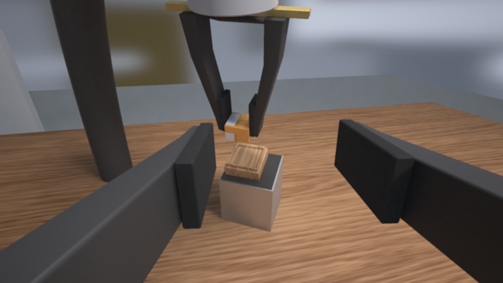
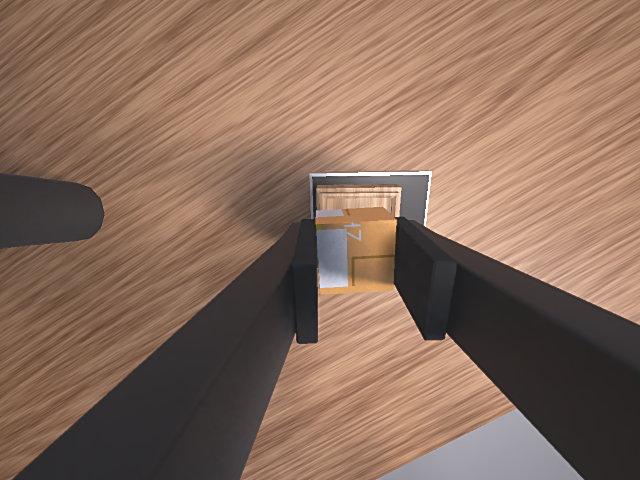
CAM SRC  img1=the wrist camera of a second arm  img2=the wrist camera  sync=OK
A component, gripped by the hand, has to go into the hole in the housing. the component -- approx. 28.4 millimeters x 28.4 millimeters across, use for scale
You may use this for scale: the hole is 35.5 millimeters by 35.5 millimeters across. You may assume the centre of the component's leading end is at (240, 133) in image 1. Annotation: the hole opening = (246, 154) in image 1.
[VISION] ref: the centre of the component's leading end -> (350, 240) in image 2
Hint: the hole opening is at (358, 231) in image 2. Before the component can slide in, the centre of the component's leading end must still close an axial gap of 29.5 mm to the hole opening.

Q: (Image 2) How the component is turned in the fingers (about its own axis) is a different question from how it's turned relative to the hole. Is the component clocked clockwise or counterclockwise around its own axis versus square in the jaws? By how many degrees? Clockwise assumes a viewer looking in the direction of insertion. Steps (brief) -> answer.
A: Across its leading end, its midline runs from (317, 241) to (382, 238)
Square in the fingers, that would run from (317, 240) to (382, 239)
So it's rolled about 2° counterclockwise
Answer: counterclockwise, 2°
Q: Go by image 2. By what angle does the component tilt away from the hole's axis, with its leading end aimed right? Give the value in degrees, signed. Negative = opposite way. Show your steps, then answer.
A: Leading end at (350, 240)
20 mm back along its center line: (356, 258)
If it were straight, that would be at (352, 258)
The difference has a component of 3.5 px right
At about 2.72 px/mm, that's 3.5 / 2.72 = 1.3 mm
Its back end leans asin(1.3 / 20) = 4° that way, so its leading end points left
Answer: -4
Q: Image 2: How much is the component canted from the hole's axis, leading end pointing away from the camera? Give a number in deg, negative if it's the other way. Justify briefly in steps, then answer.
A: If it were straight, the component would be seen about 20° from end-on
It's seen about 21° from end-on
Its back end leans 21 - 20 = 1° farther from the camera, so its leading end points closer to the camera
Answer: -1
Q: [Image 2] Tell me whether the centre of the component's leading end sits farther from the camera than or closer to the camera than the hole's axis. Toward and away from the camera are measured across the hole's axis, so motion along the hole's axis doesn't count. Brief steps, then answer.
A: Image 2: leading end at (350, 240), hole at (358, 231)
Image 1: leading end at (240, 133), hole at (246, 154)
Let g be the gap along the axis, d the offset away from image 2's camera, and s the offset to the right in image 2
s ≈ -4.7 mm
In image 2 it looks 3.0 mm out along the axis: 0.31 g + 0.95 d + 0.05 s = 3.0
In image 1 it looks 26.2 mm out along the axis: 0.72 g - 0.68 d - 0.14 s = 26.2
Solving: g = 29.6 mm, d = -6.2 mm
Answer: closer
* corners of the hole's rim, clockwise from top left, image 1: (238, 143), (263, 147), (255, 167), (228, 162)
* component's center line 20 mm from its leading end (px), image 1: (240, 120)
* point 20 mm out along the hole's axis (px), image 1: (244, 143)
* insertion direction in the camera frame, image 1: [0.09, 0.76, 0.65]
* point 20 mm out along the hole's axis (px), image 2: (361, 243)
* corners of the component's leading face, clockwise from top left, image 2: (315, 210), (383, 206), (381, 267), (319, 271)
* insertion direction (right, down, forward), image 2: [0.06, -0.33, 0.94]
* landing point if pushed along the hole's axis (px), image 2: (347, 221)
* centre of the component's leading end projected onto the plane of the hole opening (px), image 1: (243, 151)
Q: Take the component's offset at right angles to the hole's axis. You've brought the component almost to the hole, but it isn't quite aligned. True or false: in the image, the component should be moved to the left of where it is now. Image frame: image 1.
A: False
